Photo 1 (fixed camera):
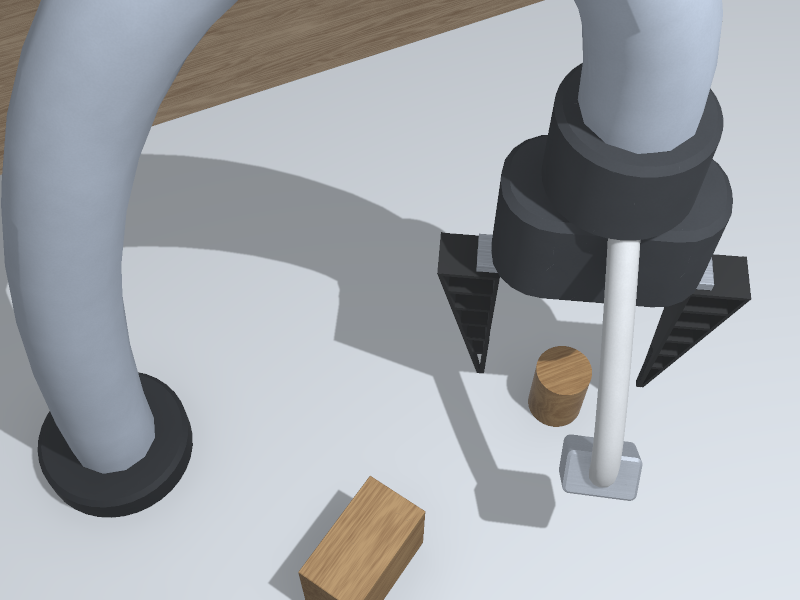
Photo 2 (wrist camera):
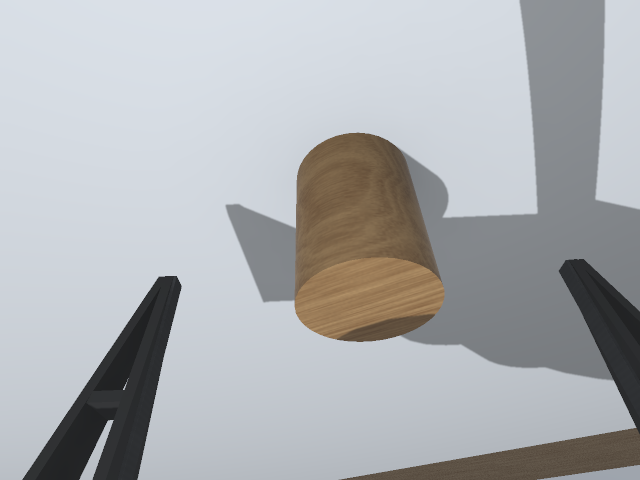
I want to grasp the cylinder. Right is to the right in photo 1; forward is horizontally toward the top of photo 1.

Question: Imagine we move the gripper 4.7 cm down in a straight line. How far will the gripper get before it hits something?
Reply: About 3.5 cm
